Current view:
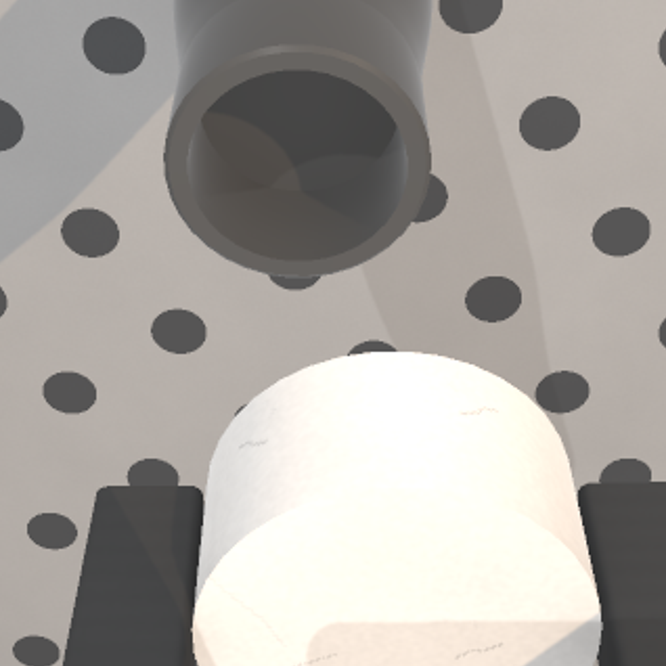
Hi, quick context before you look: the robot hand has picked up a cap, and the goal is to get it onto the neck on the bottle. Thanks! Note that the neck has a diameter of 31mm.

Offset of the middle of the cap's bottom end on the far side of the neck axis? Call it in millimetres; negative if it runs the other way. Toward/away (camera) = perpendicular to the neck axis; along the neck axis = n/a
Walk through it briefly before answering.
Leading end at (388, 494), neck at (297, 169)
Gap along the axis ≈ 37.7 mm
Pushed straight on, it lands at (376, 278)
Its miss has a component of 110.0 px to the far side
Scale that way ≈ 7.17 px/mm
Offset = 110.0 / 7.17 = 15.3 mm
Answer: 15.3
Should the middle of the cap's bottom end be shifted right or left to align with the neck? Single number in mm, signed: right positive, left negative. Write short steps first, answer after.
Leading end at (388, 494), neck at (297, 169)
Gap along the axis ≈ 37.7 mm
Pushed straight on, it lands at (376, 278)
Its miss has a component of 77.5 px right
Scale that way ≈ 8.47 px/mm
Offset = 77.5 / 8.47 = 9.1 mm
Answer: -9.1
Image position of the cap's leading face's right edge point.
(569, 492)
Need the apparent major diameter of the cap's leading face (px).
362
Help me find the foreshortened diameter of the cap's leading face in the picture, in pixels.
269
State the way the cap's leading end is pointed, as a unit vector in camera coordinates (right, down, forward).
[0.00, -0.54, 0.84]
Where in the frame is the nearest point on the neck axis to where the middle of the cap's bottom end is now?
(290, 372)
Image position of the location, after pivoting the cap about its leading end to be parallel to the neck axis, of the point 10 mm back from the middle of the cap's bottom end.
(392, 569)
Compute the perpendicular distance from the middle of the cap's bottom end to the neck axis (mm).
17.9
